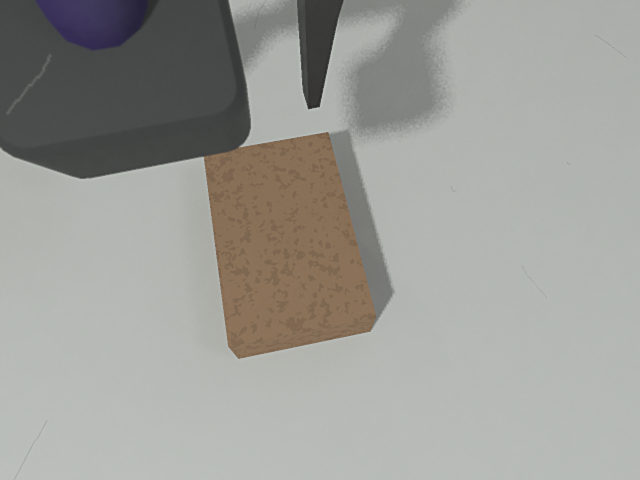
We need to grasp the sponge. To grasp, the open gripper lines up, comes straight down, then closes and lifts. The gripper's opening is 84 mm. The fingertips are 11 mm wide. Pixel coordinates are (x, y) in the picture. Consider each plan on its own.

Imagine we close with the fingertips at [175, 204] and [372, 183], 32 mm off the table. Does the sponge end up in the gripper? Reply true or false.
false

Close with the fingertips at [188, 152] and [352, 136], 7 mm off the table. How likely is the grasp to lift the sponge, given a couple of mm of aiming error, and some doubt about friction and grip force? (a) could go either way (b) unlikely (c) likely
b

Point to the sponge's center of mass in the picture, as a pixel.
[285, 240]

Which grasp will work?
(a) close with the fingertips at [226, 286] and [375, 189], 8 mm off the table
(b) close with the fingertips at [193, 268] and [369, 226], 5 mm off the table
(b)

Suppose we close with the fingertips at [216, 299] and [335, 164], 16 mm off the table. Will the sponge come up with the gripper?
No

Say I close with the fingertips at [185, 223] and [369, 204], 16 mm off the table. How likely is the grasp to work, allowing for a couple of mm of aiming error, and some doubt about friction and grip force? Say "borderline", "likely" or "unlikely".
likely

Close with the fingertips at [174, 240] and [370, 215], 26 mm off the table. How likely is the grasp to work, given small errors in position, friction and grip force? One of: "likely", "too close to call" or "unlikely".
too close to call
